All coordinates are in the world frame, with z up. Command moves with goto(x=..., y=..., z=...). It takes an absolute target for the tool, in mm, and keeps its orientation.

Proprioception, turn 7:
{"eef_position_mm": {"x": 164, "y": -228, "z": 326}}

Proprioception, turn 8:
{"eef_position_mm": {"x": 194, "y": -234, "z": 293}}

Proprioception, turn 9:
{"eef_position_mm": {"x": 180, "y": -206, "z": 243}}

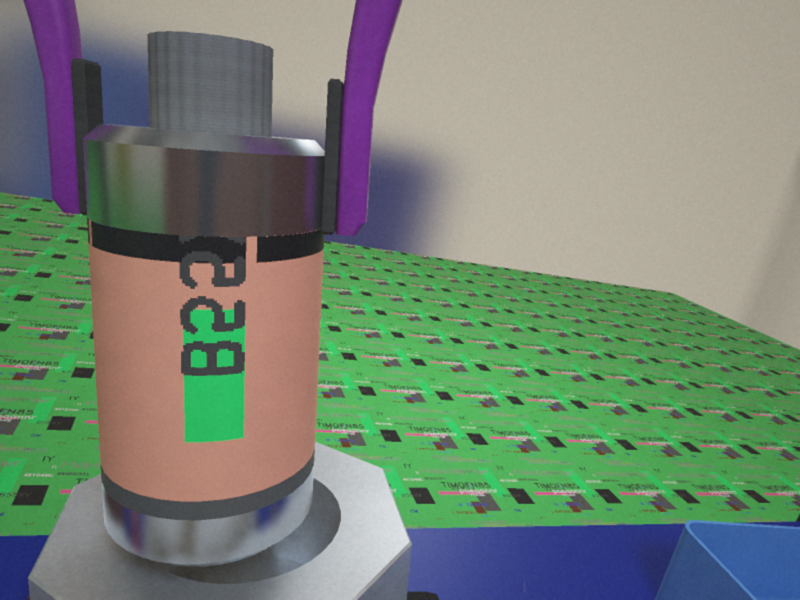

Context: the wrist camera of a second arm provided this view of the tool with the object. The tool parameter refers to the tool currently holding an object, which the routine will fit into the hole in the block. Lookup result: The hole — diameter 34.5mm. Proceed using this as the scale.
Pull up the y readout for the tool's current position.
-206
